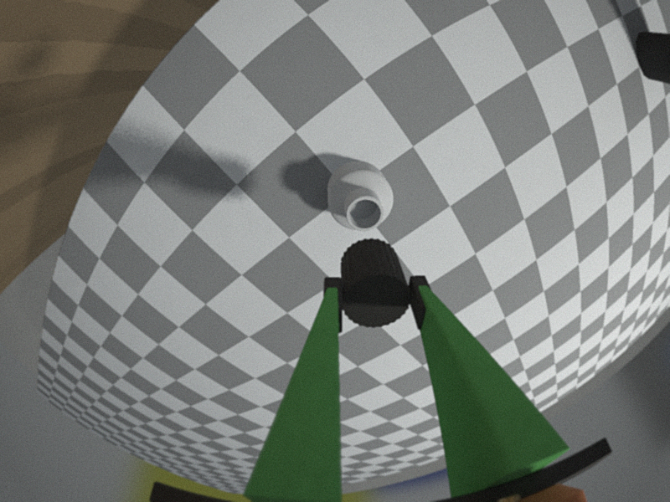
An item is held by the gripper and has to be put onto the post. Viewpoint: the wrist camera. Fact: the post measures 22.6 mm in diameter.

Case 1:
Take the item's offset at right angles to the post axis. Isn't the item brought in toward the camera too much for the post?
No
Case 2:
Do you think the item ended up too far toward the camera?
No
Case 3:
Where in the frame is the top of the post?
(365, 214)
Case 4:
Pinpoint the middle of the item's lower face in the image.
(369, 263)
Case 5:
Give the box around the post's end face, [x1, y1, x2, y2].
[346, 197, 383, 230]
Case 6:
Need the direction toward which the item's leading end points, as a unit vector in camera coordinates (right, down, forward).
[0.00, -0.50, 0.86]
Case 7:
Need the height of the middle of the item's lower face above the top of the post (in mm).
39.2
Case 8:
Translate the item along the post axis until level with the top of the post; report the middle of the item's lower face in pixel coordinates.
(360, 226)
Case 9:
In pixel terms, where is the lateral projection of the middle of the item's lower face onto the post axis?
(376, 249)
